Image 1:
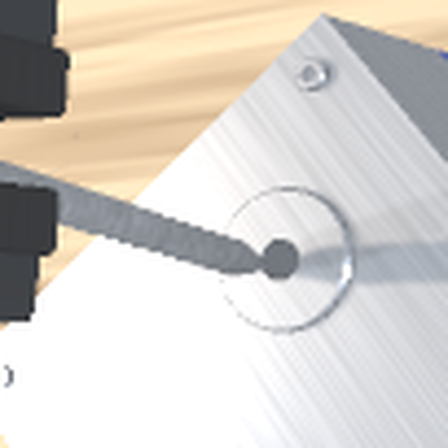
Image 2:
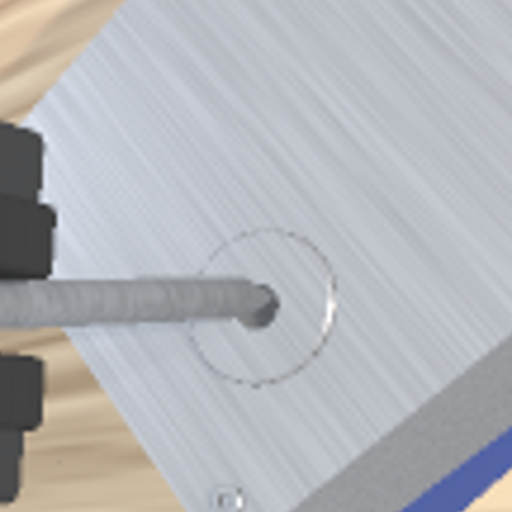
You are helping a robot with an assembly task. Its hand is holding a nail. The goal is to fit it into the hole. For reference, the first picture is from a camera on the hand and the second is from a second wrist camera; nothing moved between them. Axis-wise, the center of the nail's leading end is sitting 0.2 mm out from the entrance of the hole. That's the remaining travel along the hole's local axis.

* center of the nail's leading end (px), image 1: (266, 267)
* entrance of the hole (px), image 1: (279, 259)
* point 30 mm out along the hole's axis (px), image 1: (131, 246)
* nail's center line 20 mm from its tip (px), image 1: (173, 238)
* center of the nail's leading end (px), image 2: (269, 297)
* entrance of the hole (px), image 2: (257, 306)
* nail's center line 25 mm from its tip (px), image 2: (154, 300)
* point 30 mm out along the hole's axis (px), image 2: (115, 275)
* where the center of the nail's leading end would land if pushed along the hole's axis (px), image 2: (270, 297)
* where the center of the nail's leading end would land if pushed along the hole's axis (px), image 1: (267, 267)
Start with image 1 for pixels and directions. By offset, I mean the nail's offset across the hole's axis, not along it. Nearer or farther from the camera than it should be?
farther
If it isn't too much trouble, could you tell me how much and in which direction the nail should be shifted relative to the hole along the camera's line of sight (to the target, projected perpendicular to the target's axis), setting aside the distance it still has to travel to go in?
1.6 mm toward the camera
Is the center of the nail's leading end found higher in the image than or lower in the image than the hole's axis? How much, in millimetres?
1.2 mm lower
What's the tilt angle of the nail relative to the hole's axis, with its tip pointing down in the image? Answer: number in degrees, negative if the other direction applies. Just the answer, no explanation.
7
